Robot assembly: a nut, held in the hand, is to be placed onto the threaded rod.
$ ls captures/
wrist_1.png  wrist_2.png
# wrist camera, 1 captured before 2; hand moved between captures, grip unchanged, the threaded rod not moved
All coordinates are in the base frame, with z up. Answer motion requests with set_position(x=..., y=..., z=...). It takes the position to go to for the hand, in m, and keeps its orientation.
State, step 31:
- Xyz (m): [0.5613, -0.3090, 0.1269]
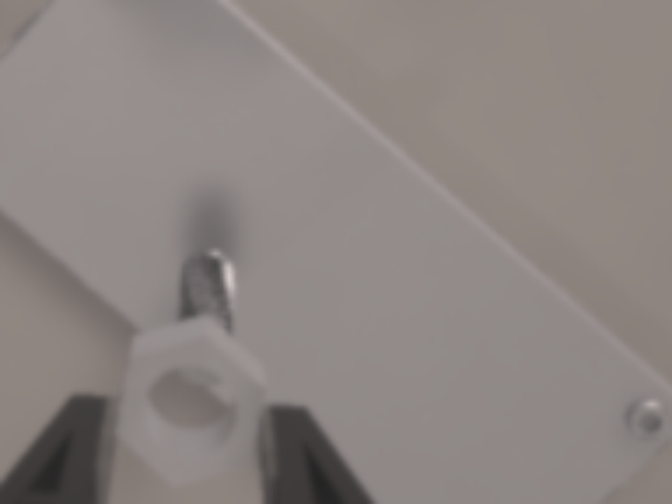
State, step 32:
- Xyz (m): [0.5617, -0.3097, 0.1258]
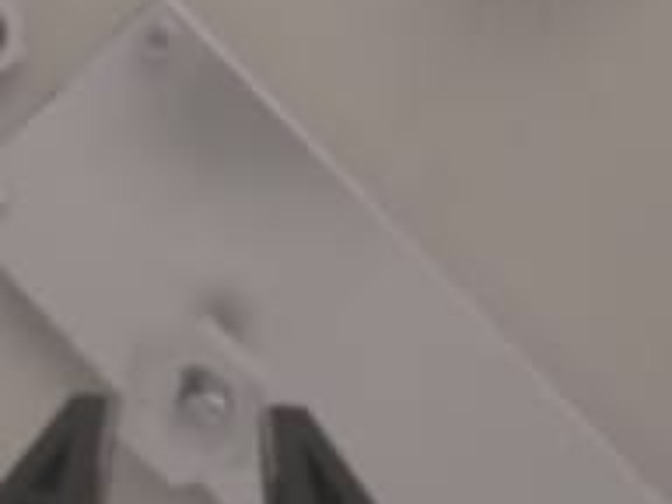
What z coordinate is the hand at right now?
0.1258 m
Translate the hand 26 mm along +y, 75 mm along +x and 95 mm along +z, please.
set_position(x=0.6367, y=-0.2837, z=0.2208)
